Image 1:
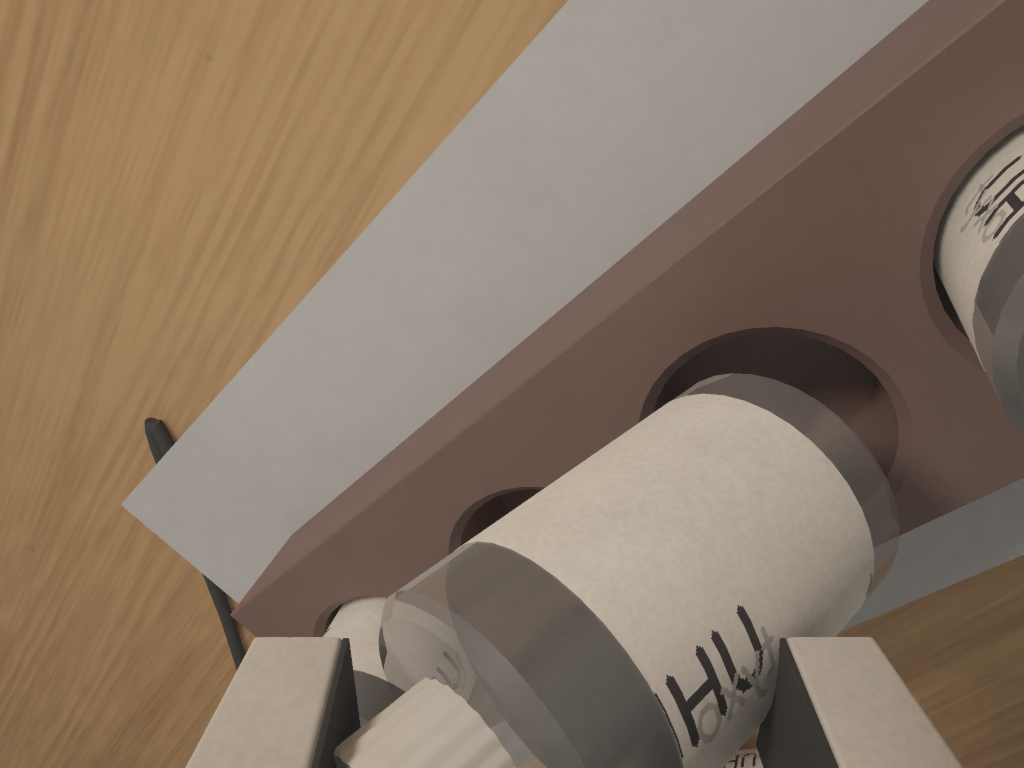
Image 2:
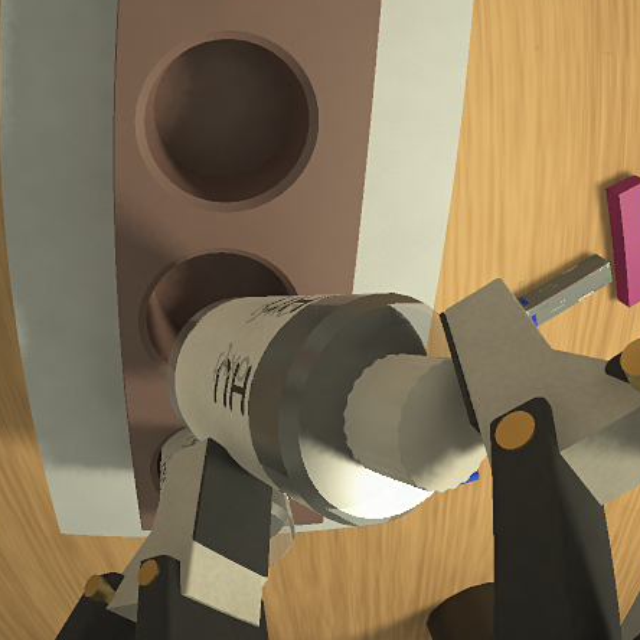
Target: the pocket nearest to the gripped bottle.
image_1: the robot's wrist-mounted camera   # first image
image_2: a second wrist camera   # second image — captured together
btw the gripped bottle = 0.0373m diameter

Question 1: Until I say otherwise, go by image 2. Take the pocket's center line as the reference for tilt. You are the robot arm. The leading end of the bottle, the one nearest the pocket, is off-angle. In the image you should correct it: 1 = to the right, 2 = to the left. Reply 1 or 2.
1

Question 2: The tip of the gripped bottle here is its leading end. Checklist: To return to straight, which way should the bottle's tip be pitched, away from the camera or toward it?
The tip should be pitched 24° toward the camera.

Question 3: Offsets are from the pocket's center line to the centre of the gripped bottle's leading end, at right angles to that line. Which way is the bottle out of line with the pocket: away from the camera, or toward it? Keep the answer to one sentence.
It is out of line away from the camera.
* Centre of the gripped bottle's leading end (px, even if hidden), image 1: (776, 484)
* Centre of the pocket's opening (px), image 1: (769, 445)
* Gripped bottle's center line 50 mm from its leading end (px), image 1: (533, 700)
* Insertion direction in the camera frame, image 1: [0.27, -0.49, 0.83]
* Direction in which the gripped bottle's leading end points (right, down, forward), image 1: [0.73, -0.42, 0.54]
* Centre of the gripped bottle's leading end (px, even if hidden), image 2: (238, 374)
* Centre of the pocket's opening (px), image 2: (221, 325)
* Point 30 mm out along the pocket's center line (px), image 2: (227, 390)
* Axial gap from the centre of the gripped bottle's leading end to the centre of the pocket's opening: 17.9 mm
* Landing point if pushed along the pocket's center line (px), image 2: (233, 338)
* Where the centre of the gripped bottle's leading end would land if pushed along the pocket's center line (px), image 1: (775, 420)

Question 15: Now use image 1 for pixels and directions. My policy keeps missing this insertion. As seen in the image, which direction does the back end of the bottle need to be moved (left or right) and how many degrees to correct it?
Right, 32 degrees
